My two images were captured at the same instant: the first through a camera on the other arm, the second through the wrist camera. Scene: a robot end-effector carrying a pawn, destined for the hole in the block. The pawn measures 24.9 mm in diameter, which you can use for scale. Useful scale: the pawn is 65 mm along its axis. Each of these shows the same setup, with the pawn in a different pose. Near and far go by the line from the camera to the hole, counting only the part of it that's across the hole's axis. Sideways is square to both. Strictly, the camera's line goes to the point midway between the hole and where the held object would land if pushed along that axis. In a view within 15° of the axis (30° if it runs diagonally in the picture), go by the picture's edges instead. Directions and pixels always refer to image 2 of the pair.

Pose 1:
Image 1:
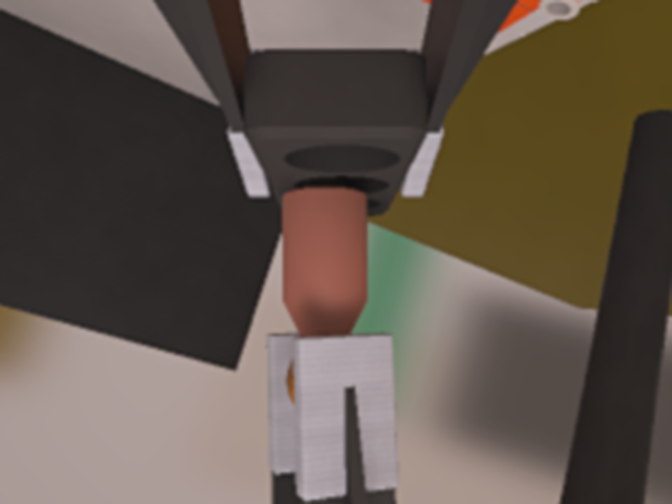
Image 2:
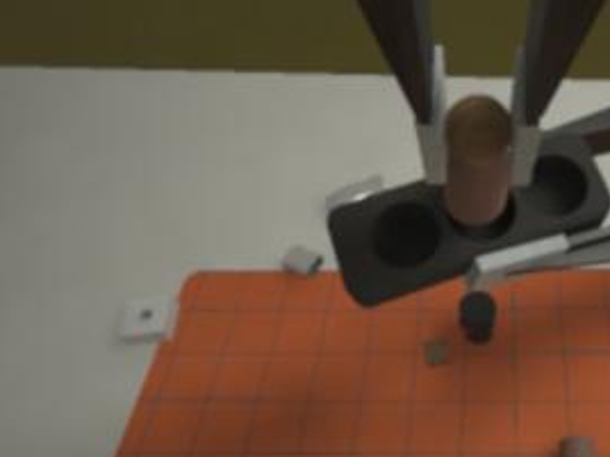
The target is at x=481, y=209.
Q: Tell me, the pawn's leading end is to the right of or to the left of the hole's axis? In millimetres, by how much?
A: Left, 3 mm
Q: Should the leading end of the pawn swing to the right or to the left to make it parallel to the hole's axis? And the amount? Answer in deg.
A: Right, 1 deg

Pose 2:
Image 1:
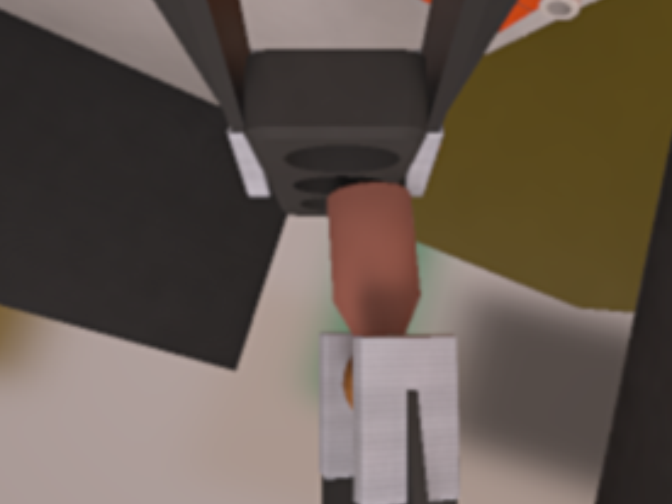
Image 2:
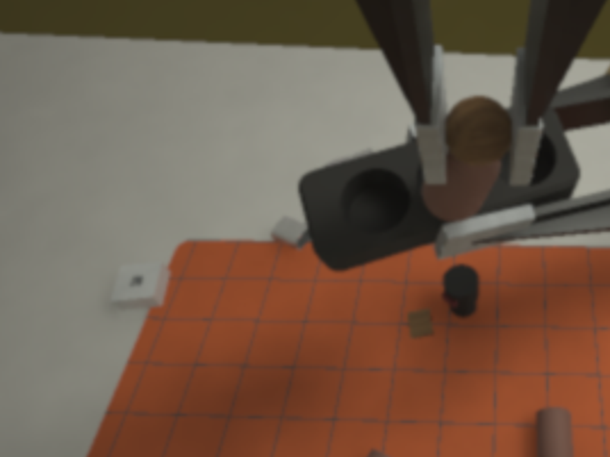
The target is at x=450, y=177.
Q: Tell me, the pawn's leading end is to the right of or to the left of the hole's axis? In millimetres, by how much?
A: Right, 1 mm
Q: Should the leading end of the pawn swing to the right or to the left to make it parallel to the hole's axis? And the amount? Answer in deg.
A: Right, 11 deg

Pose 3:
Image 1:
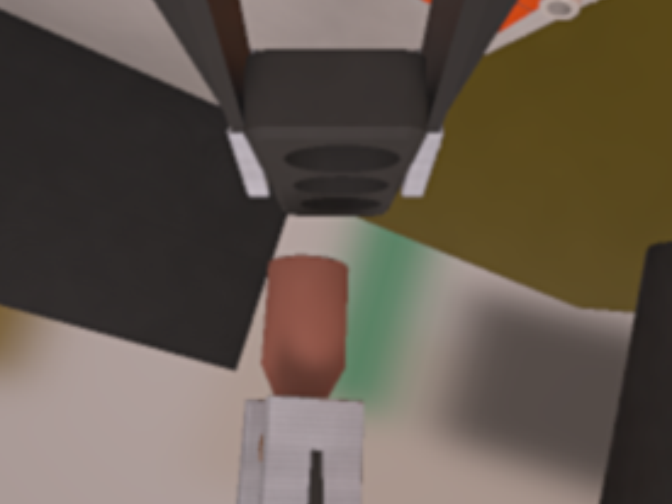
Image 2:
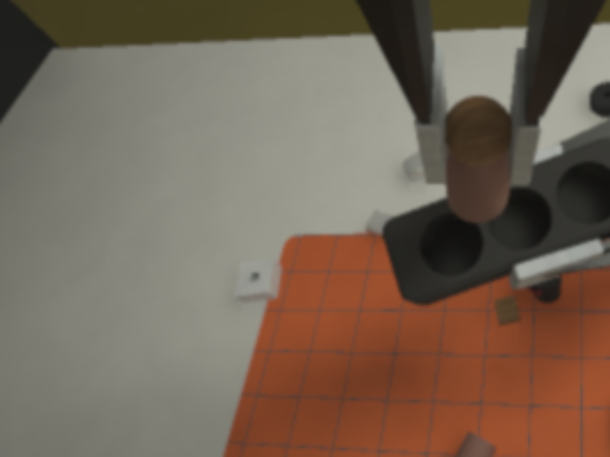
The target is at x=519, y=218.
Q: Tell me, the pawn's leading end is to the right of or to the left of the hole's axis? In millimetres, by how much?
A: Left, 12 mm
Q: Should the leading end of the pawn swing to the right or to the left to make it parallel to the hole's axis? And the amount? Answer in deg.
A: Right, 11 deg

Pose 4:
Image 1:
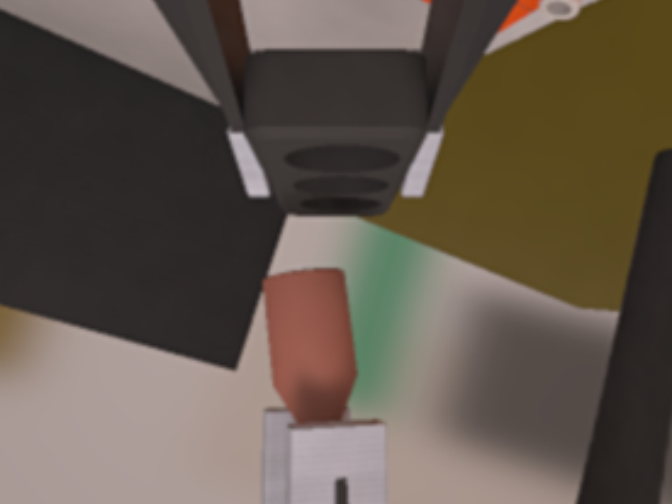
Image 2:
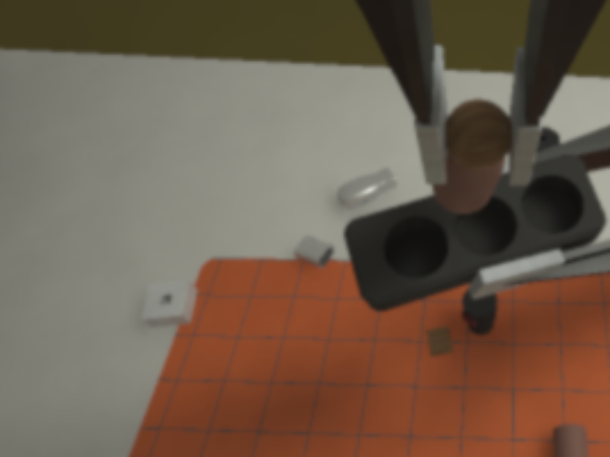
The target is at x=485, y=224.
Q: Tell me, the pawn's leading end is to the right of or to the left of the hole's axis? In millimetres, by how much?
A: Left, 10 mm
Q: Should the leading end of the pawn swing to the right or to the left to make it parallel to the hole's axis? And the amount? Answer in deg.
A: Right, 7 deg

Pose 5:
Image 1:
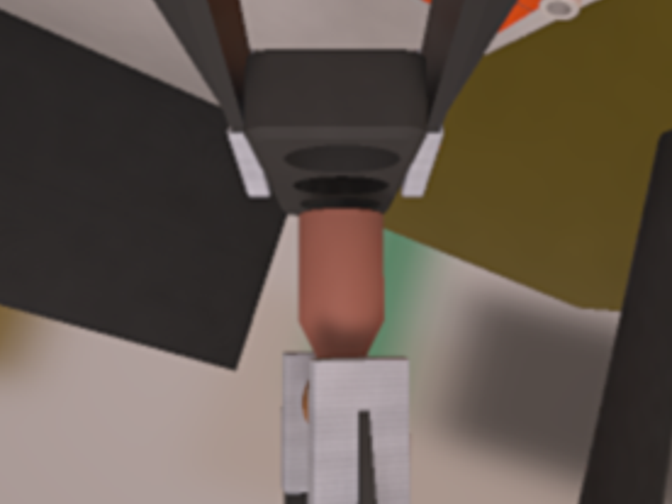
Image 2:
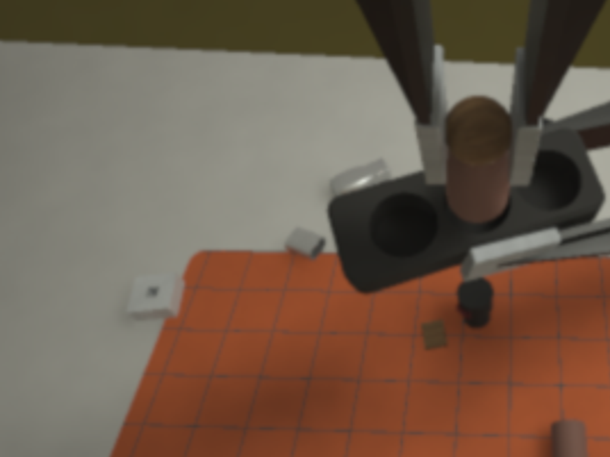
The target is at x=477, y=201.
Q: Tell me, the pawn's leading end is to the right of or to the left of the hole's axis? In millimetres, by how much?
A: 0 mm
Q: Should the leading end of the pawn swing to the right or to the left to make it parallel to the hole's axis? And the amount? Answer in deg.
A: 0 deg

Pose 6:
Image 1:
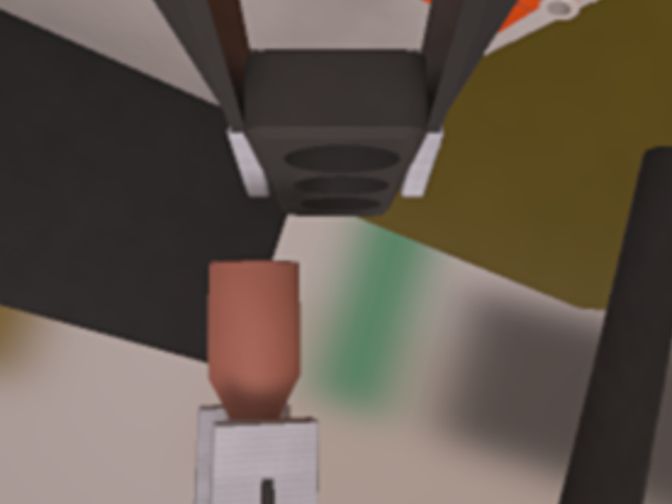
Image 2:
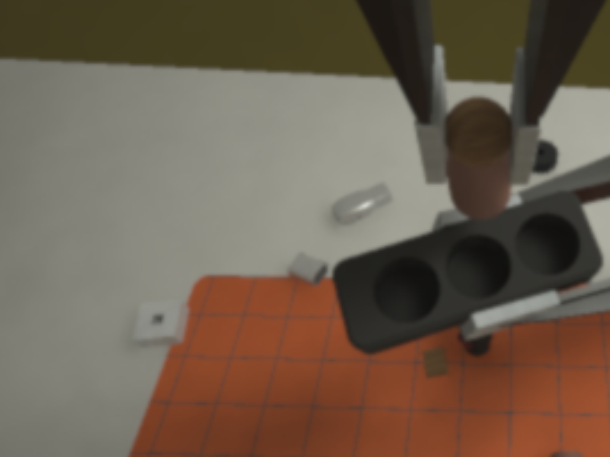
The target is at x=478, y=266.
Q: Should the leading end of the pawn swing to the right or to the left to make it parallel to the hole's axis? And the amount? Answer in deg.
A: Left, 1 deg
